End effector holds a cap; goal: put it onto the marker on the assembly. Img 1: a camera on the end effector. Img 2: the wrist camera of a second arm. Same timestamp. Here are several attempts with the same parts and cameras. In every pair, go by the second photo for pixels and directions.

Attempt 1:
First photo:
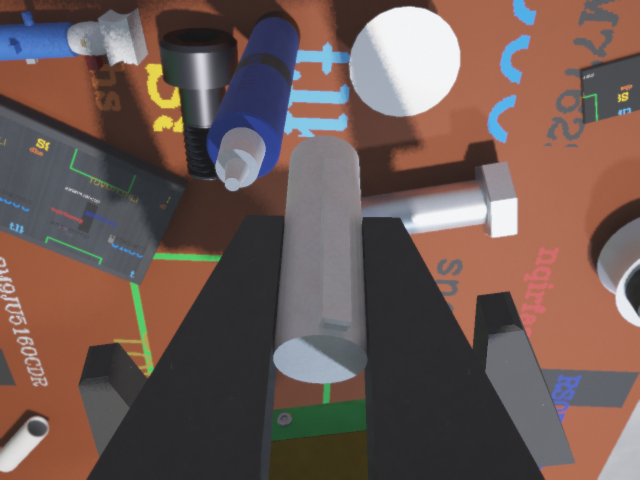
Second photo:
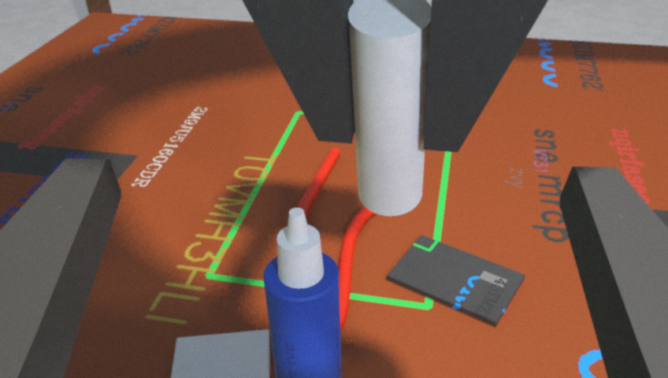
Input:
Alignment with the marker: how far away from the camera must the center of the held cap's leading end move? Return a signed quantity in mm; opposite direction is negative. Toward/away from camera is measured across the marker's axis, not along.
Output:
-3.5
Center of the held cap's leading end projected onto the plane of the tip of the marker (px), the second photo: [389, 201]
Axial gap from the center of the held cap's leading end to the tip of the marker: 2.9 mm

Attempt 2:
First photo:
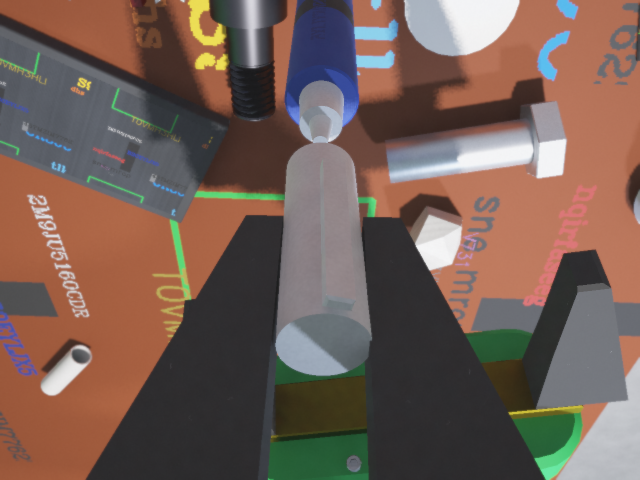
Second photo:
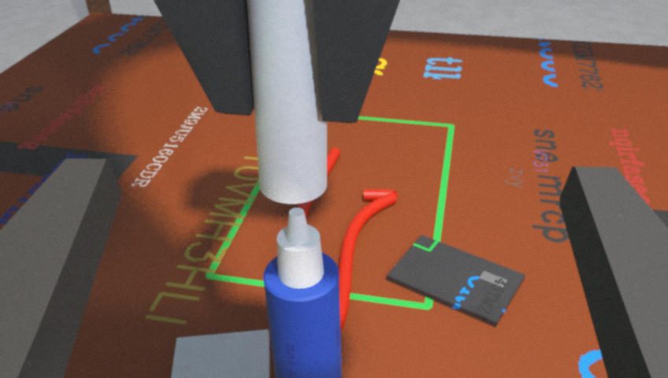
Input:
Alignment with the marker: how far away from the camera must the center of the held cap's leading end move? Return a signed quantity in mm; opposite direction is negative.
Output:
1.7
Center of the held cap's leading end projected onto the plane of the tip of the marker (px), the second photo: [295, 216]
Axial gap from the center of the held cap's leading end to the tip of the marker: 9.2 mm

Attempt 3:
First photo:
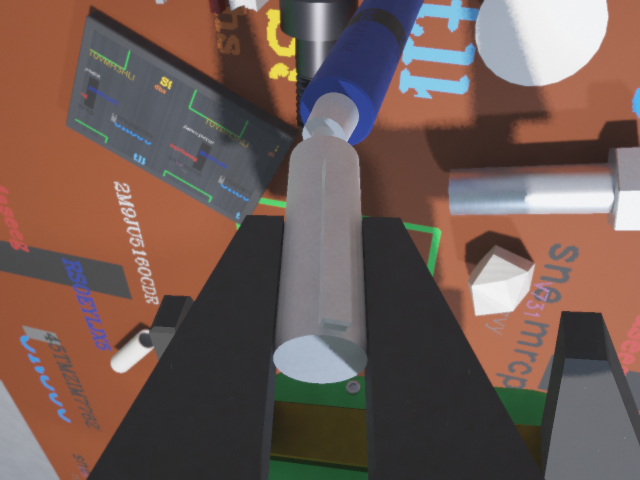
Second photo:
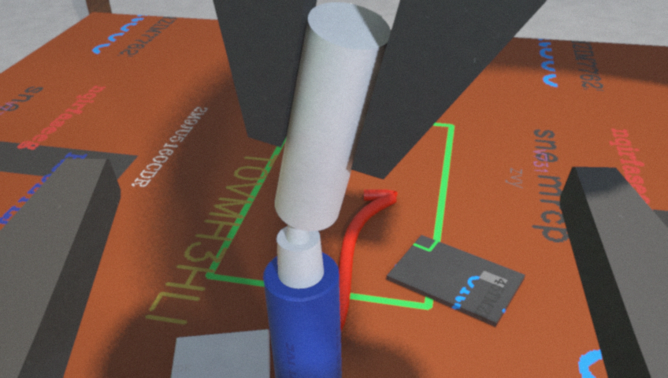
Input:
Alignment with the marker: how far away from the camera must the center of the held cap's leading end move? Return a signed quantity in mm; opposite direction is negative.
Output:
1.0
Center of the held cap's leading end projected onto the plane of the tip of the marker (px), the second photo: [307, 214]
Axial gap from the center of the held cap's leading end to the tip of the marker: 2.2 mm

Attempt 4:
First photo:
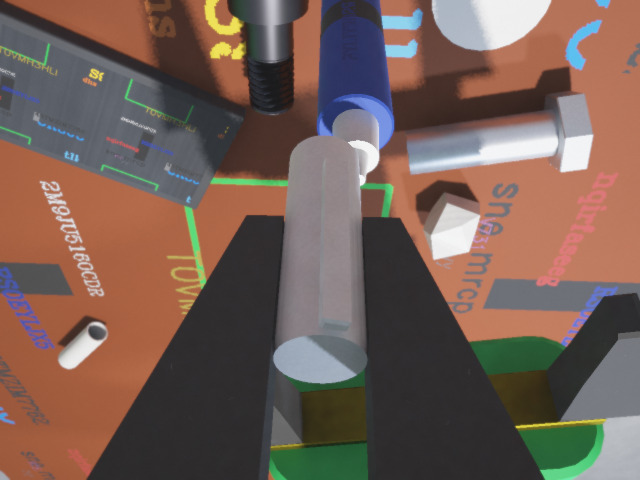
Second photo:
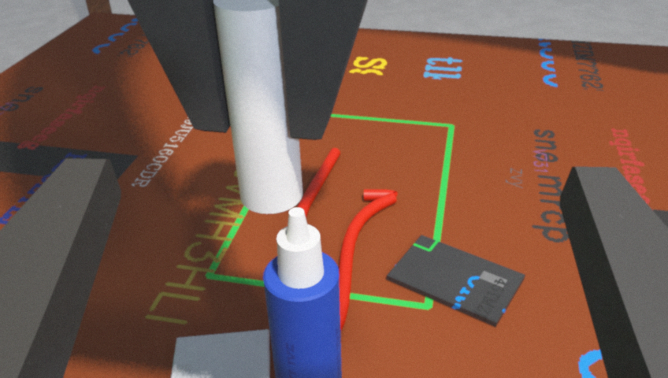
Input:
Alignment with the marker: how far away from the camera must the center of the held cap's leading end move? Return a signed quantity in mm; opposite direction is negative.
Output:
-7.5
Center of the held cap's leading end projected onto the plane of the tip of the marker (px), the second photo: [271, 196]
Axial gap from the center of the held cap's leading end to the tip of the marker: 0.2 mm
